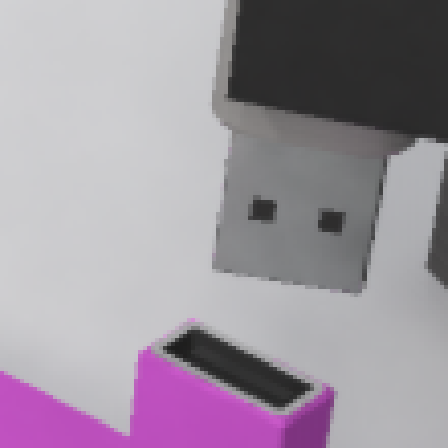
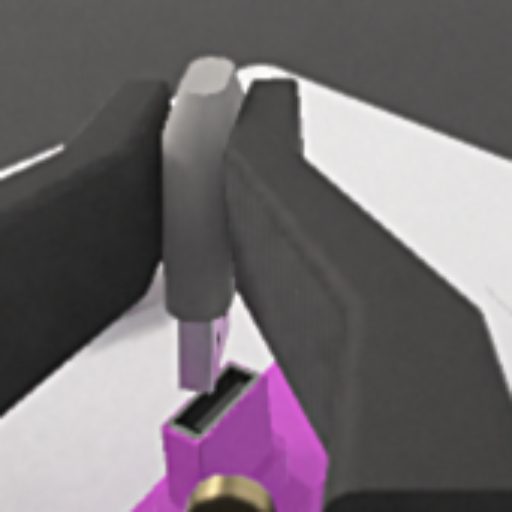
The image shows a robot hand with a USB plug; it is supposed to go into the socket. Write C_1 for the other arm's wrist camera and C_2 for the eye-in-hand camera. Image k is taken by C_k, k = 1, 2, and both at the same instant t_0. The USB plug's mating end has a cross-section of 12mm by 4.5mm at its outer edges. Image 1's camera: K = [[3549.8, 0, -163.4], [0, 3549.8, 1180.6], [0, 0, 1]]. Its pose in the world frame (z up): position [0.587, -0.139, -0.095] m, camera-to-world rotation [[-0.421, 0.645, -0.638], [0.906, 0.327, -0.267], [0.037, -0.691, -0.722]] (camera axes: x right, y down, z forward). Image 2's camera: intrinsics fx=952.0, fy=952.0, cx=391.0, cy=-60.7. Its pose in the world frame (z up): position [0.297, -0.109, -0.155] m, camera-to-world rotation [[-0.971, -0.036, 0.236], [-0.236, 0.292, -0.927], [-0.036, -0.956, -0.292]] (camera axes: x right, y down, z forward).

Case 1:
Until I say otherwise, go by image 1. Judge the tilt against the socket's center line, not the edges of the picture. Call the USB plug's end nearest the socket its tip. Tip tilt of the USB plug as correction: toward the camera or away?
As correction, the tip should be tilted 5.9° away from the camera.
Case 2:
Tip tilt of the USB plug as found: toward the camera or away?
As found, the tip is tilted 5.9° toward the camera.
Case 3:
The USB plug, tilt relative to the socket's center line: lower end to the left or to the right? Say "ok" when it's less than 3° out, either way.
ok
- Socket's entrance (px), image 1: (237, 368)
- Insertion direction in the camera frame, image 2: [0.04, 0.96, 0.29]
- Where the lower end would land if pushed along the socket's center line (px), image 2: (211, 415)
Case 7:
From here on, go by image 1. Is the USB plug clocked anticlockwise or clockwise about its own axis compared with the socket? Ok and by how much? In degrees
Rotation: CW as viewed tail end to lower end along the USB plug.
28.6° anticlockwise
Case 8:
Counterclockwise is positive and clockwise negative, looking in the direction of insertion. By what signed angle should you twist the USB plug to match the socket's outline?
-28.6°
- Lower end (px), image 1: (288, 271)
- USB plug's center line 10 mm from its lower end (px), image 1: (309, 150)
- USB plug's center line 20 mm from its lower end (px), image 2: (206, 231)
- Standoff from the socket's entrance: 9 mm
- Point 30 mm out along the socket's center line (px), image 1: (285, 22)
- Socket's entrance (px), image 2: (215, 398)
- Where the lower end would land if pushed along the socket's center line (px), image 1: (273, 373)
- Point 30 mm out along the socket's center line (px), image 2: (194, 212)
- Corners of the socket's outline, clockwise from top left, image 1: (158, 350), (194, 327), (316, 387), (280, 411)
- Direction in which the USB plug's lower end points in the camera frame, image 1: [-0.08, 0.76, 0.65]
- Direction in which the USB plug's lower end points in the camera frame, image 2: [-0.07, 0.95, 0.31]
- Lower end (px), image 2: (205, 358)
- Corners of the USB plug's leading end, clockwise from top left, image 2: (198, 326), (230, 328), (212, 394), (177, 391)
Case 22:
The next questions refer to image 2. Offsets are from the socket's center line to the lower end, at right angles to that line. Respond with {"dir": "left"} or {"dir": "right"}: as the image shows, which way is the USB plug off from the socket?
{"dir": "left"}
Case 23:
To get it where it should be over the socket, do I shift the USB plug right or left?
right
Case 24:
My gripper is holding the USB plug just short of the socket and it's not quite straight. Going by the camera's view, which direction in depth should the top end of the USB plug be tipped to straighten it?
Away from the camera
